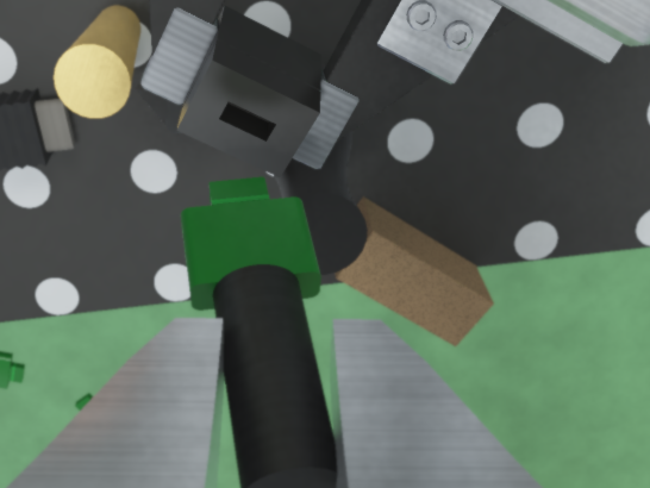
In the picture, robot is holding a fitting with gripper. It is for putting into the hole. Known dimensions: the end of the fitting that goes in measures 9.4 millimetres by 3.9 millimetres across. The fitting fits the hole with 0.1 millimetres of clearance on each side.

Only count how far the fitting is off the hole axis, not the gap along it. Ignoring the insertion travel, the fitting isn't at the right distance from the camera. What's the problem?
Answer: It's too far from the camera.
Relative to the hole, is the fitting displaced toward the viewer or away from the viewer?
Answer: Away from the viewer
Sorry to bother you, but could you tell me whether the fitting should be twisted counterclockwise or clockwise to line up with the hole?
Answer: Clockwise
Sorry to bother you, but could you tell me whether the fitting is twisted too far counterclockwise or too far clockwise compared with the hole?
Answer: Counterclockwise
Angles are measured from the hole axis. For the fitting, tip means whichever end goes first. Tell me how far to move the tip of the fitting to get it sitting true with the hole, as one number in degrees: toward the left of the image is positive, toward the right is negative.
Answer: -13°
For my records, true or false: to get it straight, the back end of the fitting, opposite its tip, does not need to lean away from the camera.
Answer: True
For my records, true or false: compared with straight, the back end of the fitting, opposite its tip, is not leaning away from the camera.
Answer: False
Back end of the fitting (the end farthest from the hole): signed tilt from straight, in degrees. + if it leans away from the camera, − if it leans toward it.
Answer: 8°
